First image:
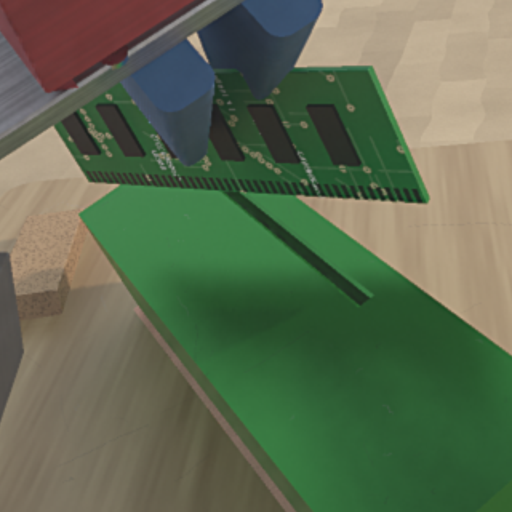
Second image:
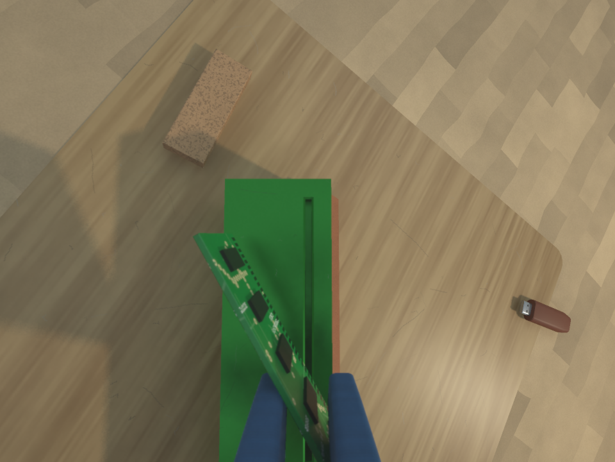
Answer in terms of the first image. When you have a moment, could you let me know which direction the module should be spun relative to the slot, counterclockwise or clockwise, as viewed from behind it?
Clockwise
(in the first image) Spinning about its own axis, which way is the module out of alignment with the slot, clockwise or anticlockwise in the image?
It's out anticlockwise.
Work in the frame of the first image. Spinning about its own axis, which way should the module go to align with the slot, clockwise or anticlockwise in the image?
It should go clockwise.
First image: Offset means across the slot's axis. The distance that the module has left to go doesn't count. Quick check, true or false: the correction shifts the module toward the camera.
False
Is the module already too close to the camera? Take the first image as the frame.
Yes
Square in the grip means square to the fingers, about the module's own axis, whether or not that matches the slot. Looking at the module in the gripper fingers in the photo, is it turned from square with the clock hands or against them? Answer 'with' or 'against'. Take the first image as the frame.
against
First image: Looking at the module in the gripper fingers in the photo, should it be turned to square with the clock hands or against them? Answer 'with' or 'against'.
with
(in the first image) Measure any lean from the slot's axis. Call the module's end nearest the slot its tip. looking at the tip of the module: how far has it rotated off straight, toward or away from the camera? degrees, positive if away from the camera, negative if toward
+4°
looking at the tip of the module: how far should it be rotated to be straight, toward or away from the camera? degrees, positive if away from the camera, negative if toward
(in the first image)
-4°
